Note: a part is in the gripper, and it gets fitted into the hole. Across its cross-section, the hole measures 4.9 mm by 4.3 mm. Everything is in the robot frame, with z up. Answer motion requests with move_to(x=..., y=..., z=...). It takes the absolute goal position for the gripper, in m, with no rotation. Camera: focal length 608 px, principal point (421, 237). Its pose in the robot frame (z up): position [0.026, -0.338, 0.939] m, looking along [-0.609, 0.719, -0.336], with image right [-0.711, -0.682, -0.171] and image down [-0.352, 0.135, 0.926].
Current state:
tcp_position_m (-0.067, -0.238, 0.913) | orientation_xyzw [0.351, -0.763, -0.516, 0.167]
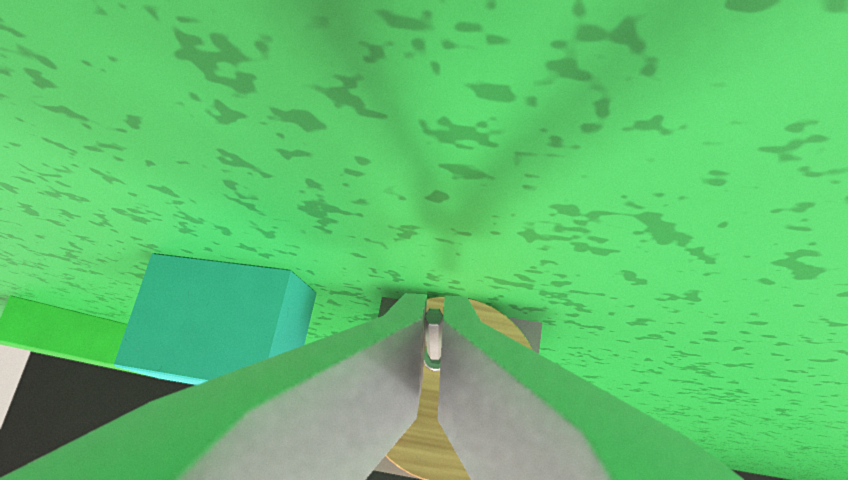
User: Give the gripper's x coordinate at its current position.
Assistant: -0.067

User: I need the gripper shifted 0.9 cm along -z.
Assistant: move_to(x=-0.067, y=-0.238, z=0.904)
